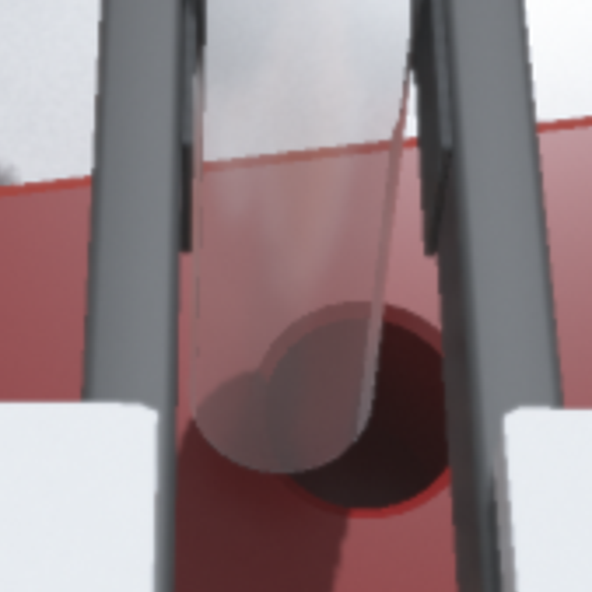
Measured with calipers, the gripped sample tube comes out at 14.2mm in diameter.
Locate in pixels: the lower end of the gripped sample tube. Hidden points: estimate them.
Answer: x=279, y=398
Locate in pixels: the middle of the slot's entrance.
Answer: x=364, y=407
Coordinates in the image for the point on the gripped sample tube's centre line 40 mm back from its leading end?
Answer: x=303, y=67
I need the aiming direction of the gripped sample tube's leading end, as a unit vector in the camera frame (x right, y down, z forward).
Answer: [-0.03, 0.68, 0.73]
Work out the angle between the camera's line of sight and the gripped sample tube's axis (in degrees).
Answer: 32°
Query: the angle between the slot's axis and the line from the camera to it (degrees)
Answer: 20°
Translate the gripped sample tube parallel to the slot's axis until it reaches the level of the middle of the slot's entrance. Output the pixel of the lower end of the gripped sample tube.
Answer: x=278, y=418
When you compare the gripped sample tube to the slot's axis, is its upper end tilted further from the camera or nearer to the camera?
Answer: further
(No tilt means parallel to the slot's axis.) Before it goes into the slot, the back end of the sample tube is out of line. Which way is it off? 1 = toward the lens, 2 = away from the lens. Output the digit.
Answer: 2
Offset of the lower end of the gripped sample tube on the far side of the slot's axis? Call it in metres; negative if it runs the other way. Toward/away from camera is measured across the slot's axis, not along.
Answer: -0.0017
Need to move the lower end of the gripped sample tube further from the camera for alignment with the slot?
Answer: yes
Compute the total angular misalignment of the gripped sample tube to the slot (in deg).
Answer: 12°
